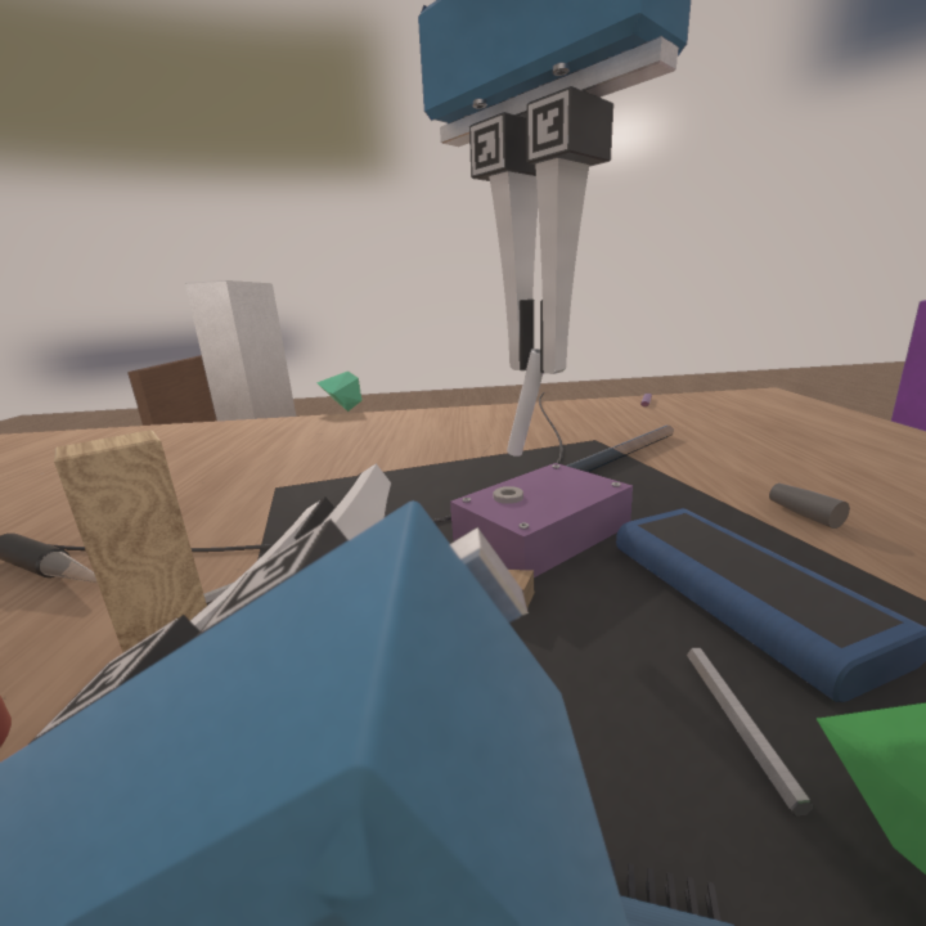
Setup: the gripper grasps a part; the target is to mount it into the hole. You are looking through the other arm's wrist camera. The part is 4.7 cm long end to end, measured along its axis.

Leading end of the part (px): (514, 451)
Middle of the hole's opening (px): (508, 491)
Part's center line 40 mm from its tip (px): (535, 367)
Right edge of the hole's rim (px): (516, 491)
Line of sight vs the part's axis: 60.8 degrees
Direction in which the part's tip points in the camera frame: [-0.16, 0.83, 0.53]

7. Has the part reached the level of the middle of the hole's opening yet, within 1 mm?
No
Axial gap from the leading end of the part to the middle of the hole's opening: 21 mm
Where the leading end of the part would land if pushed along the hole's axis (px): (515, 494)

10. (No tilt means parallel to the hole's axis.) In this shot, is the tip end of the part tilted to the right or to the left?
It's tilted to the left.

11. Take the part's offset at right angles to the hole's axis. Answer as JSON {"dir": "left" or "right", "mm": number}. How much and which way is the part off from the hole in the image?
{"dir": "right", "mm": 3}

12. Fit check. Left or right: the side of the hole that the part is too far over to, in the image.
Right

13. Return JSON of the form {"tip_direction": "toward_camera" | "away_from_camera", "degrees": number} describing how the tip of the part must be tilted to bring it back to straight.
{"tip_direction": "toward_camera", "degrees": 12.2}

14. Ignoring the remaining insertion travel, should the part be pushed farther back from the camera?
Yes.

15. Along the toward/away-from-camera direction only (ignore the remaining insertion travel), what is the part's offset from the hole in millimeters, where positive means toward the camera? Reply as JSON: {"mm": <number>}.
{"mm": 3}
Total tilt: 18.2 degrees
